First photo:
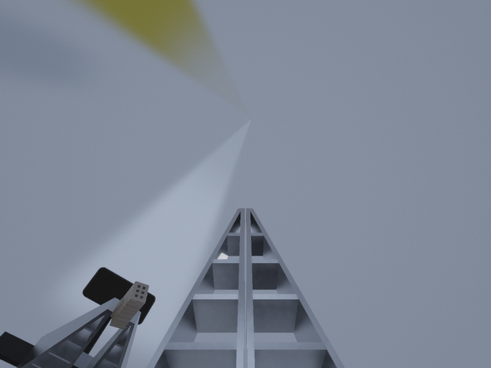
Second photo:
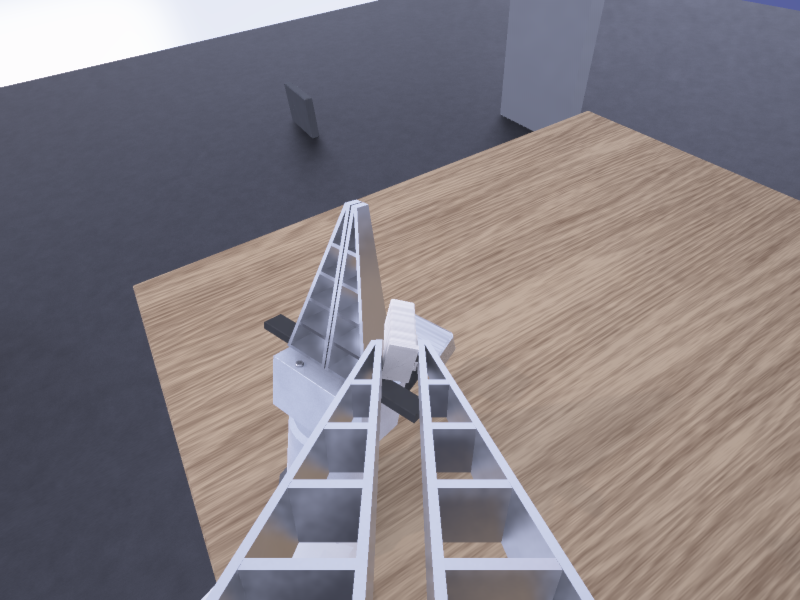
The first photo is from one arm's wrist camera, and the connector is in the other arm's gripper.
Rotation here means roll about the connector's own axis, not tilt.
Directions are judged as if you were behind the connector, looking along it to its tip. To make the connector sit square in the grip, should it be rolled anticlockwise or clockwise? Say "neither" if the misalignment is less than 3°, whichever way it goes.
Anticlockwise
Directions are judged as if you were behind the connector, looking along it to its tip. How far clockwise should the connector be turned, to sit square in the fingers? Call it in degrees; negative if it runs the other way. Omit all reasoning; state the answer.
-13
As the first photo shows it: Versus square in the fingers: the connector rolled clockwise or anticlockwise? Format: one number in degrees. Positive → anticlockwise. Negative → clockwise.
13
